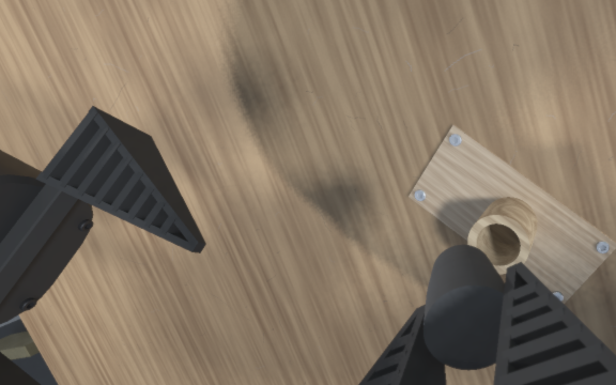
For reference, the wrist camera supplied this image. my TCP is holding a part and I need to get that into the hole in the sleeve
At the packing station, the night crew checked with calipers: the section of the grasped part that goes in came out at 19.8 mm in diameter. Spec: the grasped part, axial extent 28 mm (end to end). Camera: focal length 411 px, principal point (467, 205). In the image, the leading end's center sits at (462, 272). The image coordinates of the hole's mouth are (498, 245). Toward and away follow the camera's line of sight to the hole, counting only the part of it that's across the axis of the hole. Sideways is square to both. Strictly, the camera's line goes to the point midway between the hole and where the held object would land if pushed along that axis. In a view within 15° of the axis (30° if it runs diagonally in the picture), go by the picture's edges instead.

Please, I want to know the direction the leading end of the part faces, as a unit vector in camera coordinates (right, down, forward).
[-0.09, -0.29, 0.95]
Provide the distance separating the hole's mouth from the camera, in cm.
19.0 cm
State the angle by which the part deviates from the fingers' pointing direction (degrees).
23°
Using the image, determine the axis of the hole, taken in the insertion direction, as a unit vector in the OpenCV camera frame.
[0.27, -0.27, 0.92]
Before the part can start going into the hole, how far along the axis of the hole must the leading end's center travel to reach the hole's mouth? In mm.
72.3 mm
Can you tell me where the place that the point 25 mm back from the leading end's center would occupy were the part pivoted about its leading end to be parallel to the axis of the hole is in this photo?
(430, 319)
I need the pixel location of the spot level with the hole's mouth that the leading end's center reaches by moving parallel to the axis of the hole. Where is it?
(508, 202)
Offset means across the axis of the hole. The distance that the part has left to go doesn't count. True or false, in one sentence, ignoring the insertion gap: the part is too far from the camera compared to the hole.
False, it is not too far from the camera.
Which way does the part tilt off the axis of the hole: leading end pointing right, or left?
left
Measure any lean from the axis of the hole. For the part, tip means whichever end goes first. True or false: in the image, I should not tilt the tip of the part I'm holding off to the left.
True
